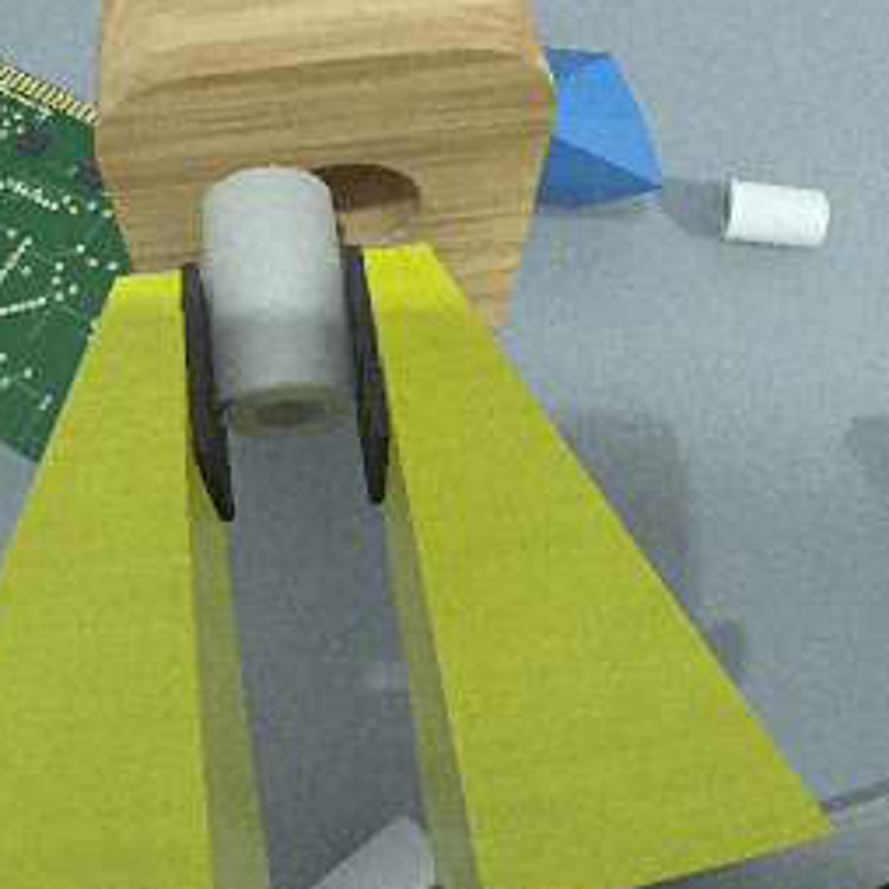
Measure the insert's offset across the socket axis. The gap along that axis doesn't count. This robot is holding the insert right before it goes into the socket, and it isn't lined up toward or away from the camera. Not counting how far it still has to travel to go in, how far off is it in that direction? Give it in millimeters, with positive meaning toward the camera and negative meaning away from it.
+2.8 mm
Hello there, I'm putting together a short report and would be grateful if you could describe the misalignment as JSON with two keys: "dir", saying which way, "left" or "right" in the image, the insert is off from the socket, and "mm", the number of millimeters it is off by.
{"dir": "left", "mm": 5.7}
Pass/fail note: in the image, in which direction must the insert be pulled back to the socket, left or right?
Right
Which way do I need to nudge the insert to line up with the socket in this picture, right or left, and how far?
Right, 5.7 mm
